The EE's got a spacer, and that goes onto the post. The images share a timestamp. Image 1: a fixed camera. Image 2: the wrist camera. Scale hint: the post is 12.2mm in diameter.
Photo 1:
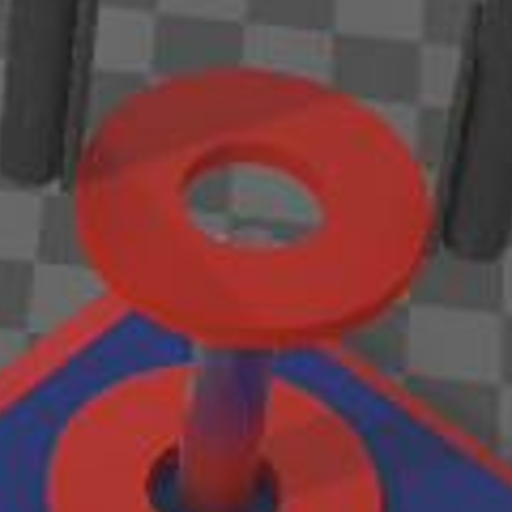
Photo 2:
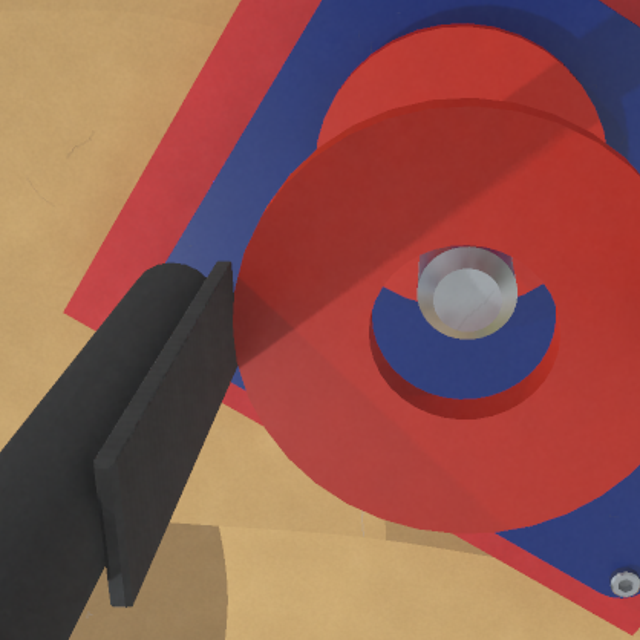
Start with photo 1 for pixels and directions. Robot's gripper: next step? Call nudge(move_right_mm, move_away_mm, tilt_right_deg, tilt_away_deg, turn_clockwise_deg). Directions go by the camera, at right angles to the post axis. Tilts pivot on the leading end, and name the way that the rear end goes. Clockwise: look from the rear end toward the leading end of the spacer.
nudge(0.6, -0.6, 0, 0, 0)
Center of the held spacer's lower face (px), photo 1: [250, 216]
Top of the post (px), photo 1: [249, 248]
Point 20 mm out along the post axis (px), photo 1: [263, 152]
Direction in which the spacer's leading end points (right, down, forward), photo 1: [-0.11, 0.70, 0.71]
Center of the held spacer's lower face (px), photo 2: [463, 317]
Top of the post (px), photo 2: [467, 300]
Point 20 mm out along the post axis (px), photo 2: [472, 382]
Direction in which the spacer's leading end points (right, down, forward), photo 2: [0.04, -0.28, 0.96]
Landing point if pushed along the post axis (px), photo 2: [462, 295]
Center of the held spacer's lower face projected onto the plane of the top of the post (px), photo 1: [246, 245]
